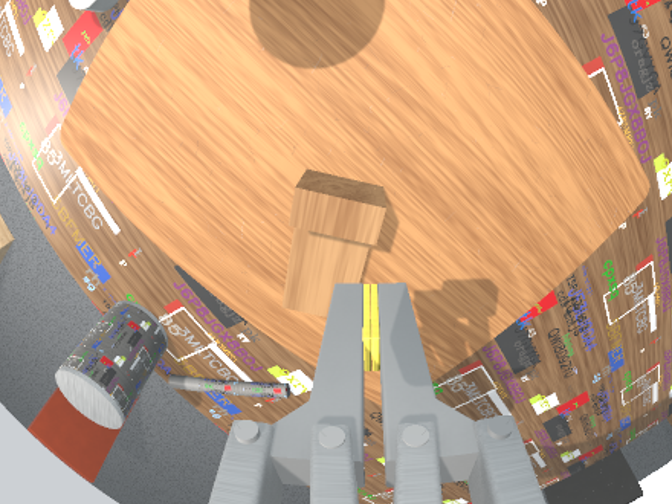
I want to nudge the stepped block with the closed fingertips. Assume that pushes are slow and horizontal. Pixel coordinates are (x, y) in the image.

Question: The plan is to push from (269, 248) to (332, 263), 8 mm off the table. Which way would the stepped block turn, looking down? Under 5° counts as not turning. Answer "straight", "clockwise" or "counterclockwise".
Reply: counterclockwise
